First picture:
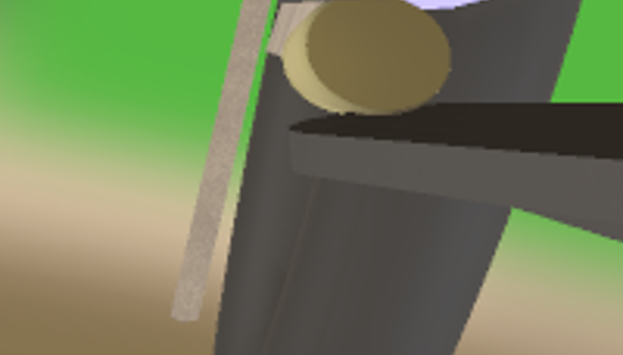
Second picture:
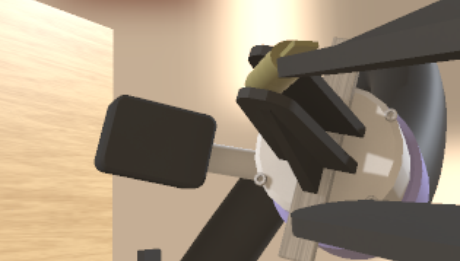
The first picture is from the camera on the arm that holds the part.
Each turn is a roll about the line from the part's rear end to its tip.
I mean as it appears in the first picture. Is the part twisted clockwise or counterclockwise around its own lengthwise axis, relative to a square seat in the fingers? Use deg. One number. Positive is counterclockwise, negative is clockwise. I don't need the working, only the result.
-18

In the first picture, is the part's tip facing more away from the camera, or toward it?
away

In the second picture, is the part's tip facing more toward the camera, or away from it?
toward

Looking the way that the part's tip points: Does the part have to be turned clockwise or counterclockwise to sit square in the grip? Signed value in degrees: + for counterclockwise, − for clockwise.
18
